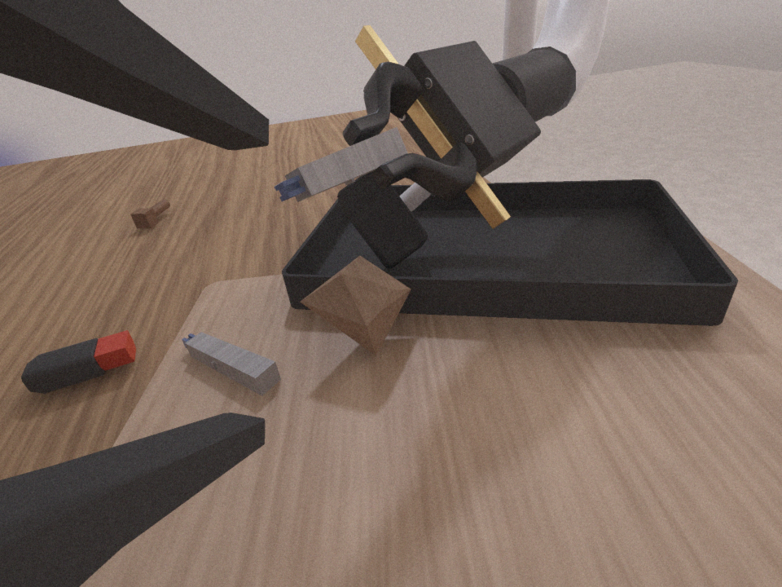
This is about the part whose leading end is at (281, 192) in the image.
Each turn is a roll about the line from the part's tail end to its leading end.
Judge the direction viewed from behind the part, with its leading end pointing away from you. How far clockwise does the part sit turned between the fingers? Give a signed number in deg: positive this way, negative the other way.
-17

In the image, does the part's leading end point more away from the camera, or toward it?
toward

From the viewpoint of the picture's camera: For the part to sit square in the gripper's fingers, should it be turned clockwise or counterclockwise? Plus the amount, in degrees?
17° counterclockwise

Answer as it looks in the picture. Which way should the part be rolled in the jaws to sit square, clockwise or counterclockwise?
counterclockwise
